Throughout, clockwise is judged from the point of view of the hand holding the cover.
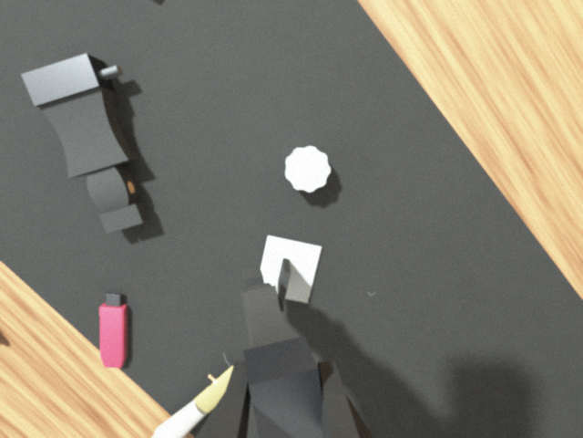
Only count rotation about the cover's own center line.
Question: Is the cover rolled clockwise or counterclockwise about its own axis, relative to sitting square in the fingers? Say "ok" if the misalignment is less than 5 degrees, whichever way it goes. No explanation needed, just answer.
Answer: counterclockwise
